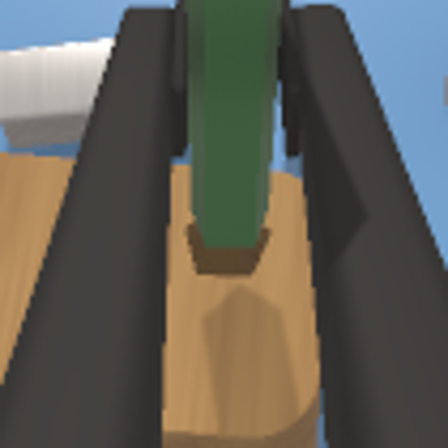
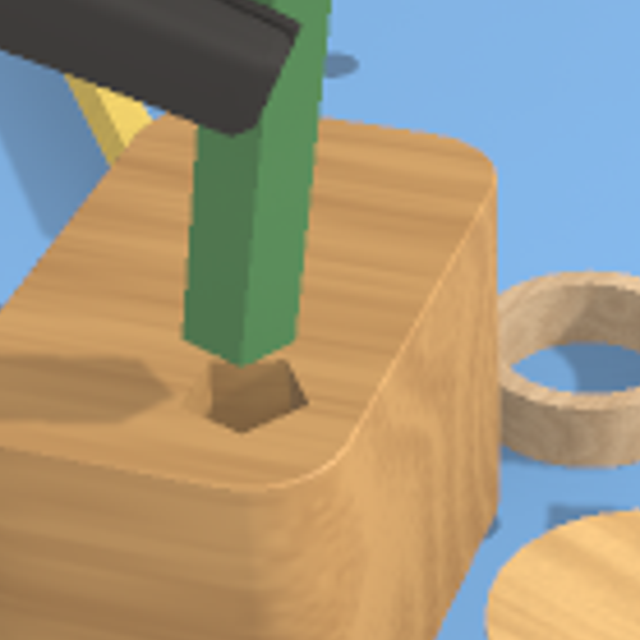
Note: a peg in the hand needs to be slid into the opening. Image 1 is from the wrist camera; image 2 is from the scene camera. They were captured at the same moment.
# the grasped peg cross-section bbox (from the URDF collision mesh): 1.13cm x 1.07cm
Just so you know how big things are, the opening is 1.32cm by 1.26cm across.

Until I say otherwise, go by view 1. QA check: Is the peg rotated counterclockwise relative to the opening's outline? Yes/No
Yes
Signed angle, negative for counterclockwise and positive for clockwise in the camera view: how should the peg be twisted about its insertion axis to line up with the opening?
5°
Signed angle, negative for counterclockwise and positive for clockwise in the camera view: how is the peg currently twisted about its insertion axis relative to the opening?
-5°
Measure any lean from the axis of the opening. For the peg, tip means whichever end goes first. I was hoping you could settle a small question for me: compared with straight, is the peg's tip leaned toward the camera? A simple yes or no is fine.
Yes
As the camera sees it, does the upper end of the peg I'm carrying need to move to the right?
No
